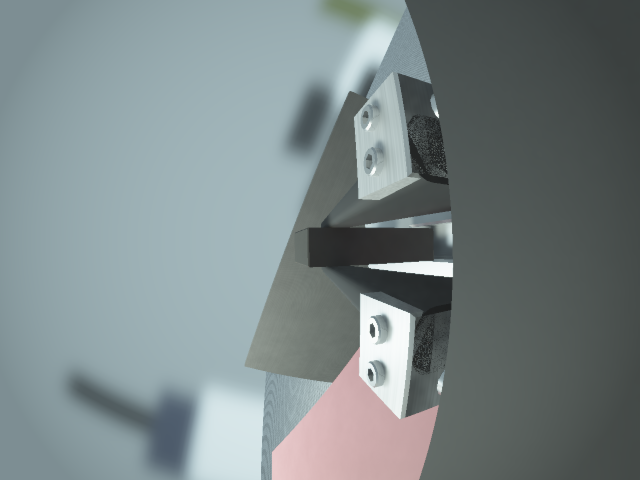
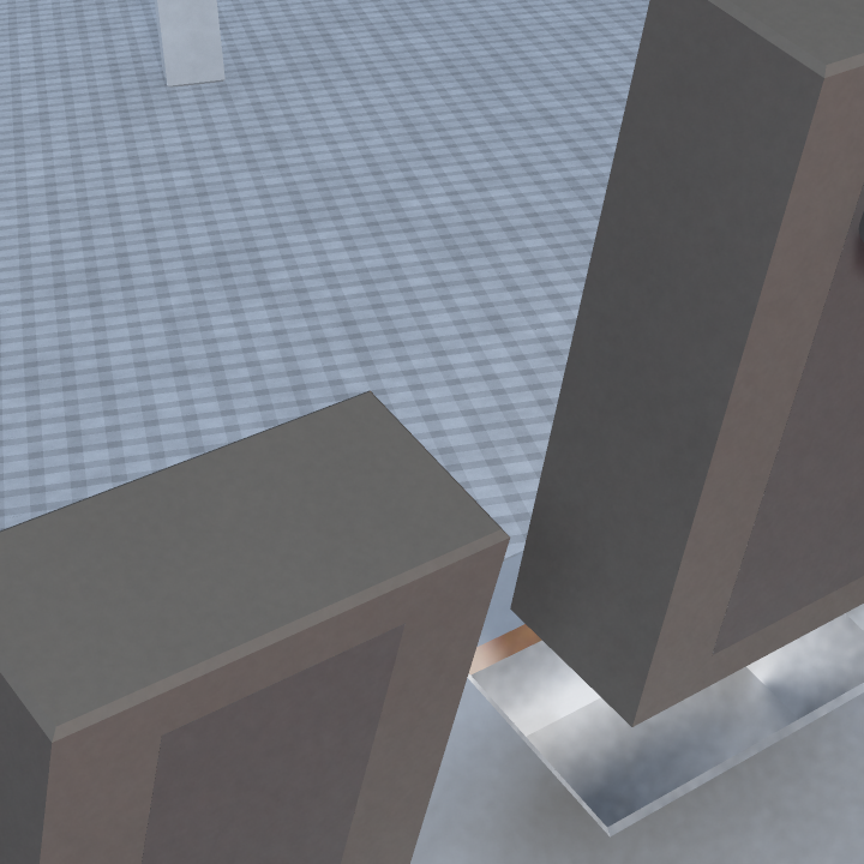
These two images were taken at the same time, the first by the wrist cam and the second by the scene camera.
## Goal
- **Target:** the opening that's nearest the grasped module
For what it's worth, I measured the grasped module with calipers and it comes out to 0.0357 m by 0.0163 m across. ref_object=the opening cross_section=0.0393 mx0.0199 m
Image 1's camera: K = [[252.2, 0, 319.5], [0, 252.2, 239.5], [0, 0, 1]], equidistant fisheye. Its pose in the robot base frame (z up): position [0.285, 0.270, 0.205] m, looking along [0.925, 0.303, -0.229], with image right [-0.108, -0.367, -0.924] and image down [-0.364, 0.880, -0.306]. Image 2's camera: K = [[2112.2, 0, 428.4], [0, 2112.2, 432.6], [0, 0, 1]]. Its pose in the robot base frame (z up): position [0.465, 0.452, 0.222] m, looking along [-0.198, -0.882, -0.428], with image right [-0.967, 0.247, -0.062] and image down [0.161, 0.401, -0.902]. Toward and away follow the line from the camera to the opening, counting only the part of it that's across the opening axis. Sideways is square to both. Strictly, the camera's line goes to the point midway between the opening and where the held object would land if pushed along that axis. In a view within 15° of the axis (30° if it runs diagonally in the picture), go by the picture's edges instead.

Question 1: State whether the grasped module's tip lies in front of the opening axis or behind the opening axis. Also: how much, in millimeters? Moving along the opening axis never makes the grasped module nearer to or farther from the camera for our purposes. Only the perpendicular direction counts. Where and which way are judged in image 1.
Behind, 2.3 mm
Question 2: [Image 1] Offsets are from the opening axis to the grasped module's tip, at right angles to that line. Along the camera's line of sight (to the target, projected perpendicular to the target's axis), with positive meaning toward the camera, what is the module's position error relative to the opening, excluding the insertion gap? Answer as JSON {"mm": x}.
{"mm": -2.3}
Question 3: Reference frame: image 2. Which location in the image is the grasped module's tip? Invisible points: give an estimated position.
[713, 598]
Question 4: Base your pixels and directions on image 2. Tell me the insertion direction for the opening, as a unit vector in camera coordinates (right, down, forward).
[-0.18, 0.72, 0.67]
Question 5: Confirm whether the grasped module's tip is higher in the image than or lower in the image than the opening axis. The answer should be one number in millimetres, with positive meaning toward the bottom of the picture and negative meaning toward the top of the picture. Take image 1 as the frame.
0.6
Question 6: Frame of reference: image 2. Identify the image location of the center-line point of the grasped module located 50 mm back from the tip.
[858, 134]
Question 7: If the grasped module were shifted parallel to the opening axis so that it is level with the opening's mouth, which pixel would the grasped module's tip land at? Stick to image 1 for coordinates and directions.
[428, 243]
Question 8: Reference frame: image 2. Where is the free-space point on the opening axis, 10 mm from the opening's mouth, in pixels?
[723, 589]
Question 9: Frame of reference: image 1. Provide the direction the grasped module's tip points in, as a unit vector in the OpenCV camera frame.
[0.97, -0.01, 0.25]
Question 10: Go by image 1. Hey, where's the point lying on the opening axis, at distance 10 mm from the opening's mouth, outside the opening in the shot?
[417, 243]
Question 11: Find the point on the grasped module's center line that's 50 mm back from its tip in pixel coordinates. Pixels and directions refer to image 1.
[329, 246]
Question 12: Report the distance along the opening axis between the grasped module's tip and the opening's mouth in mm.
10.6 mm
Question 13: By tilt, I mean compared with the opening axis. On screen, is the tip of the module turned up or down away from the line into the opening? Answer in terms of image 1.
down
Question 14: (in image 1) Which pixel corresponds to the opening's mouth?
[430, 242]
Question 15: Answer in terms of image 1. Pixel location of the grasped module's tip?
[414, 245]
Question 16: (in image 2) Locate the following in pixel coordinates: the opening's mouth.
[694, 658]
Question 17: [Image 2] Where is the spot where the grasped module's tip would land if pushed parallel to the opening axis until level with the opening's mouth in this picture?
[682, 672]
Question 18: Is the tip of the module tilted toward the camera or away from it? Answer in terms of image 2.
toward
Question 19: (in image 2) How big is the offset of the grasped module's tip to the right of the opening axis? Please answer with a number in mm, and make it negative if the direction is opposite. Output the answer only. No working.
-0.6
